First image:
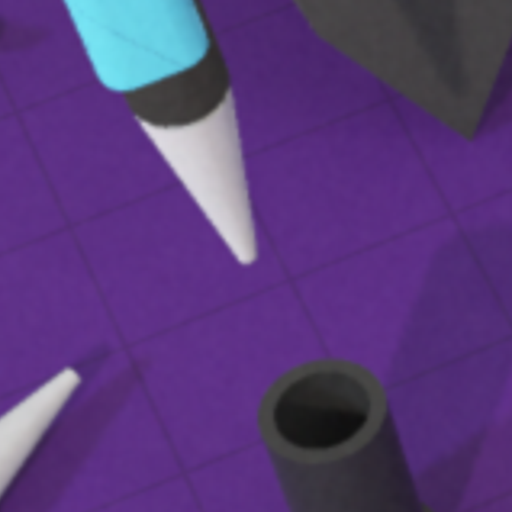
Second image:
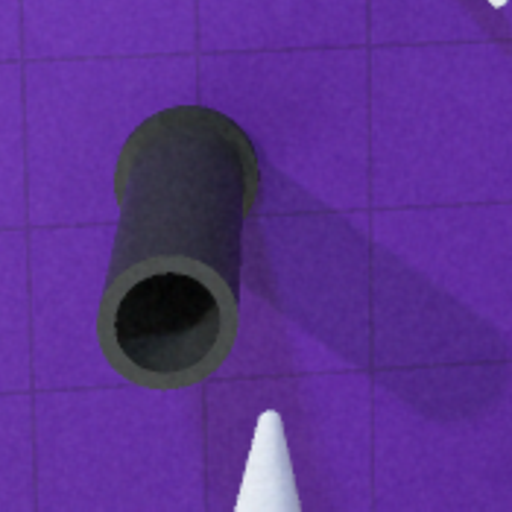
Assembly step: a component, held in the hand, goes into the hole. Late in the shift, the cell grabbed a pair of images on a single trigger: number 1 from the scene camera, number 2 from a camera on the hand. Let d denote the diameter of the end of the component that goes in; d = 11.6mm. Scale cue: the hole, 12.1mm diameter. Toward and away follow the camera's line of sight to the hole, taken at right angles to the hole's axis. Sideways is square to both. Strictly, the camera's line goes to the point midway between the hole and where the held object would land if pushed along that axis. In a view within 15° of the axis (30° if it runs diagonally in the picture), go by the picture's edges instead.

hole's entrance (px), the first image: (322, 410)
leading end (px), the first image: (247, 254)
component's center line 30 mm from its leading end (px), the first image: (183, 98)
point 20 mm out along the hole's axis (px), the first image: (287, 312)
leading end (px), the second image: (269, 421)
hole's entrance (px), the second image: (167, 322)
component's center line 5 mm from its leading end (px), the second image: (269, 456)
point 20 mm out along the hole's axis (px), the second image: (151, 449)
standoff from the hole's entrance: 18.8 mm
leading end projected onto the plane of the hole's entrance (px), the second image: (269, 307)
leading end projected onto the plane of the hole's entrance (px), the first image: (280, 348)
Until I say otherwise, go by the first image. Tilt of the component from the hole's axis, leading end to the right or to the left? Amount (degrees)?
right, 2°
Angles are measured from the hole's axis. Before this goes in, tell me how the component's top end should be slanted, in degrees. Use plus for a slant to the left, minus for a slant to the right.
-2°
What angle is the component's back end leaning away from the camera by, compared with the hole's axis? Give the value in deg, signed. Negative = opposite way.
-1
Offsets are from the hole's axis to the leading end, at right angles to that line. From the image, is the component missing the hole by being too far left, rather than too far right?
Yes
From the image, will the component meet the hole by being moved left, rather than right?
No
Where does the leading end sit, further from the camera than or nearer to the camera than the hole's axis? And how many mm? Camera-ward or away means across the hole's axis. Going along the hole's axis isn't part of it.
further, 11.6 mm
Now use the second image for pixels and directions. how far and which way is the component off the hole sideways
11.7 mm right
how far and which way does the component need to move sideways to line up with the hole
11.7 mm left
